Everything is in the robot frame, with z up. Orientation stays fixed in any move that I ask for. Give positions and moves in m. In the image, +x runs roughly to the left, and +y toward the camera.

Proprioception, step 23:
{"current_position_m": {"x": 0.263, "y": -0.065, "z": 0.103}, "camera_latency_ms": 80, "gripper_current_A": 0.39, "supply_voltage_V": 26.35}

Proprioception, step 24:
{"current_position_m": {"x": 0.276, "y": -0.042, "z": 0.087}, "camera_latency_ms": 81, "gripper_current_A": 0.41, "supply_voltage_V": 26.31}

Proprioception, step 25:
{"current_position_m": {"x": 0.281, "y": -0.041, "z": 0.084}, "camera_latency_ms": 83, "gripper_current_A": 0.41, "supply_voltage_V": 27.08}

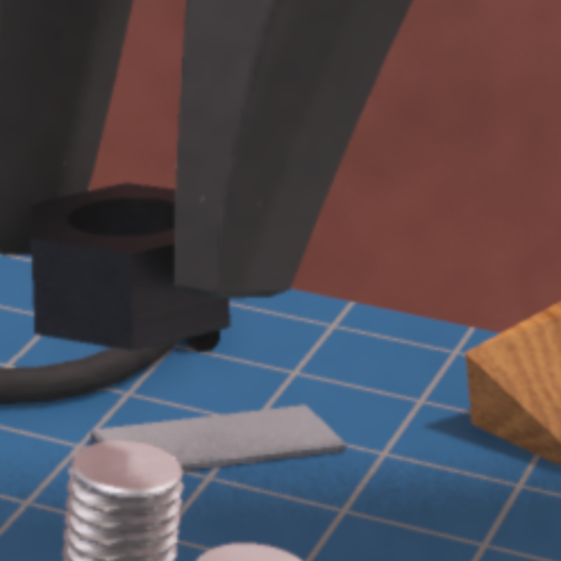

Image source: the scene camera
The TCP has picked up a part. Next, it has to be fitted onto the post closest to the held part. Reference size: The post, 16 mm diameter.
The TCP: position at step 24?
{"x": 0.276, "y": -0.042, "z": 0.087}
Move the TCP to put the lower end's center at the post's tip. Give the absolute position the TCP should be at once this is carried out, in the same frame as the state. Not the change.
{"x": 0.280, "y": -0.041, "z": 0.061}
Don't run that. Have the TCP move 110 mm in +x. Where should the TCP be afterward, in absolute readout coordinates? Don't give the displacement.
{"x": 0.391, "y": -0.041, "z": 0.084}
